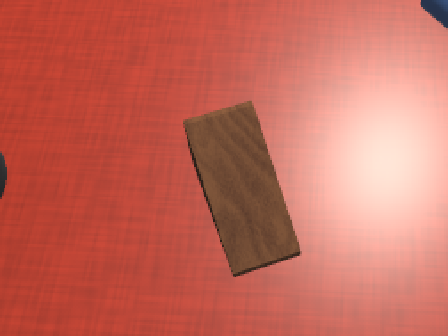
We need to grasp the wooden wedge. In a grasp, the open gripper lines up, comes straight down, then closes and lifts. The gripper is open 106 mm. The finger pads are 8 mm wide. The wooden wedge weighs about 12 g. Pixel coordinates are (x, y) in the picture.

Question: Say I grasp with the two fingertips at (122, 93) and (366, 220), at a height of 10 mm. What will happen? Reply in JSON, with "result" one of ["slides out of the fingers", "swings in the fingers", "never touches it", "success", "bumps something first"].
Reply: {"result": "slides out of the fingers"}
